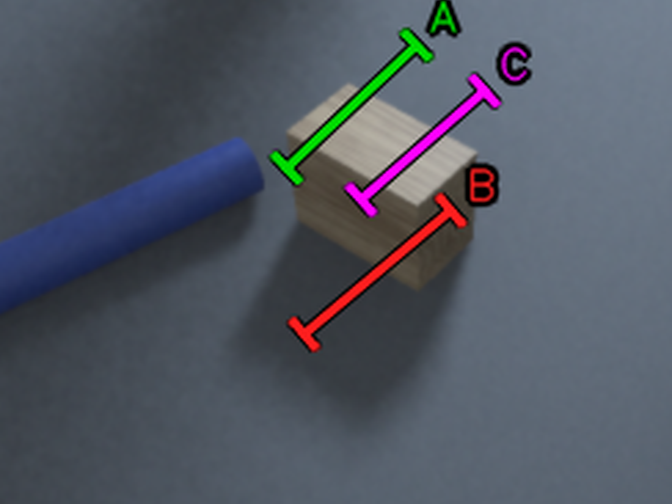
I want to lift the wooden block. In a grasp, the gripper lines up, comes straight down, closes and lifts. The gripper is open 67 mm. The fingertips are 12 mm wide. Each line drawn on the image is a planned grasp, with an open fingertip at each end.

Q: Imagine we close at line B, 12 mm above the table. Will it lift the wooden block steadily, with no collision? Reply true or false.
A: false
